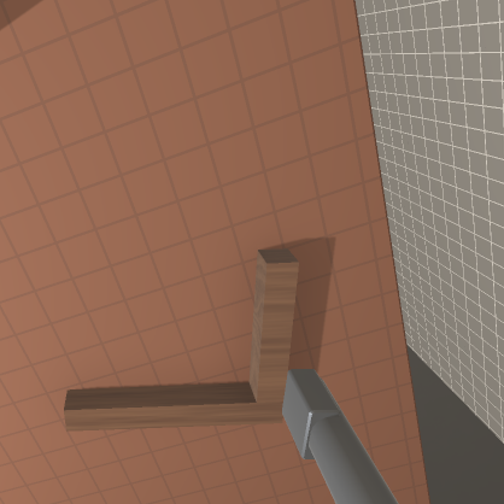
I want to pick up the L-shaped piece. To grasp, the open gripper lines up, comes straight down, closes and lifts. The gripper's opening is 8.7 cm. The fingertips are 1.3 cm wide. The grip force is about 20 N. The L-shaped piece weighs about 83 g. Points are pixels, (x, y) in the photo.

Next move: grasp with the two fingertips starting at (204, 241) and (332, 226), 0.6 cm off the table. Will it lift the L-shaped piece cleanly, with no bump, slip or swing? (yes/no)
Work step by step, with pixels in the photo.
Way in: clear.
Between the pads: nothing. They close 0.7 cm to the side of it.
Answer: no
